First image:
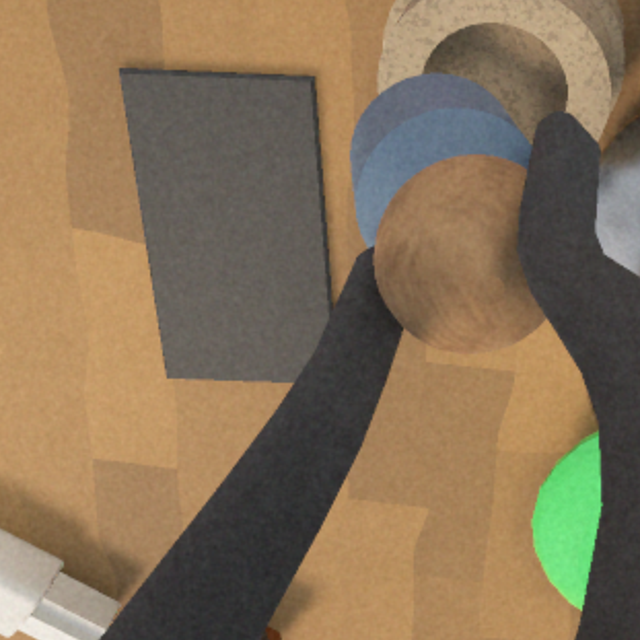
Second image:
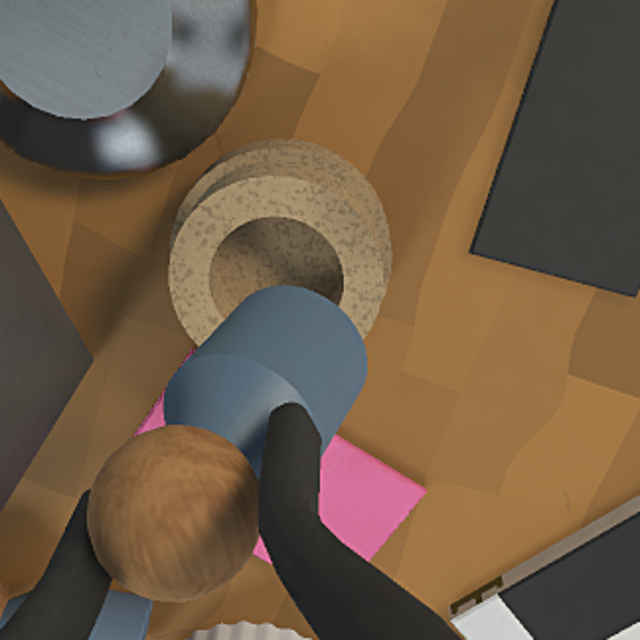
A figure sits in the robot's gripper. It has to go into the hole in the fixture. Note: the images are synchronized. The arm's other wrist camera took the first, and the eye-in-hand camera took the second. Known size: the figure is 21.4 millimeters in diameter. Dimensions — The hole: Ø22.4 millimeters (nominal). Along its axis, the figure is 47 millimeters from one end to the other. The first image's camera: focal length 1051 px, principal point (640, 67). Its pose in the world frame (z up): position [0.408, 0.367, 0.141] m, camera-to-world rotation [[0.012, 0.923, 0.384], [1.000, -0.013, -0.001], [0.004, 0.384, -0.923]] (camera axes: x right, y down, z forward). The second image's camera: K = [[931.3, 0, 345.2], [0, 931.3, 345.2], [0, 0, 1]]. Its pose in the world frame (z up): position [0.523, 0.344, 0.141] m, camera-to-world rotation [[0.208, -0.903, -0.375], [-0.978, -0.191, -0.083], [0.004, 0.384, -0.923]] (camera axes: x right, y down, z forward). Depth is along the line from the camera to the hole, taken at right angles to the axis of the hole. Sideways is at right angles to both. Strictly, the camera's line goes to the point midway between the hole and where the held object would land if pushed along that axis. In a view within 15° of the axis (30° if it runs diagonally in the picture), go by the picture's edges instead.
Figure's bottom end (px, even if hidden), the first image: (434, 152)
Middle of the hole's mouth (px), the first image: (494, 91)
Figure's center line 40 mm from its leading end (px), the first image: (478, 263)
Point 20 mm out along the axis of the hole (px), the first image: (476, 152)
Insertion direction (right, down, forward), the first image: [0.00, -0.38, 0.92]
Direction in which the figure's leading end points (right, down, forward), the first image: [-0.29, -0.19, 0.94]
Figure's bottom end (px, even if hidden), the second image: (297, 351)
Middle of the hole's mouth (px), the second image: (276, 282)
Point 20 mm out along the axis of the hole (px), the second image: (267, 326)
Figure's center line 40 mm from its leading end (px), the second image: (164, 528)
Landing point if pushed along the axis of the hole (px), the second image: (303, 297)
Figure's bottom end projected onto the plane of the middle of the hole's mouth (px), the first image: (461, 82)

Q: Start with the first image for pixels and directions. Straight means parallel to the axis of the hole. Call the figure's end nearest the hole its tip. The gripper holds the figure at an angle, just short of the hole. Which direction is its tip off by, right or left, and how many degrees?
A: Left, 12 degrees

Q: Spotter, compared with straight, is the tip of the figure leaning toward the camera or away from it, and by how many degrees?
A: Away from the camera, 16°
